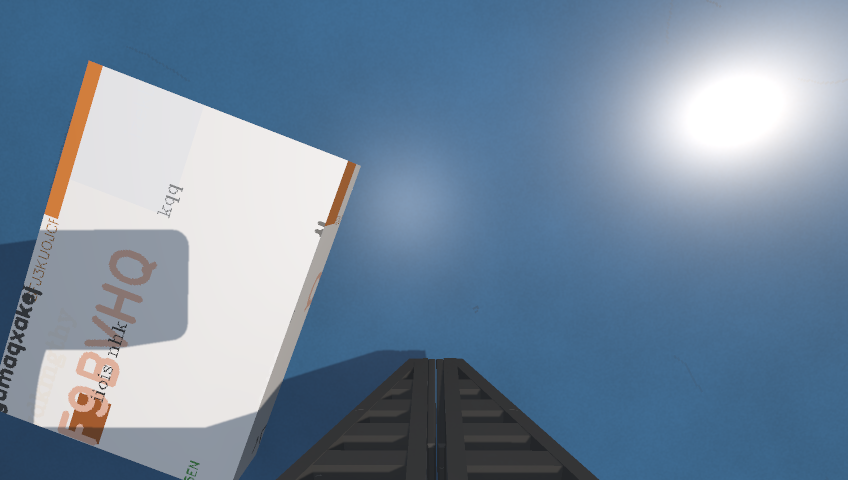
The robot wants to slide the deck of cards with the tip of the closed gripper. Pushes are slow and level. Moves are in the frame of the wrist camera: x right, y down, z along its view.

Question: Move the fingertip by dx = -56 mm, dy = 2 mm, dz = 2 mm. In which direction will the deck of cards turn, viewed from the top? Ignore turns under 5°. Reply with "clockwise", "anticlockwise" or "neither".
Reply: clockwise

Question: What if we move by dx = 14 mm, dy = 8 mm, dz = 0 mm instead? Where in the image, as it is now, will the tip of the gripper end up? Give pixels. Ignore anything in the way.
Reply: [492, 416]
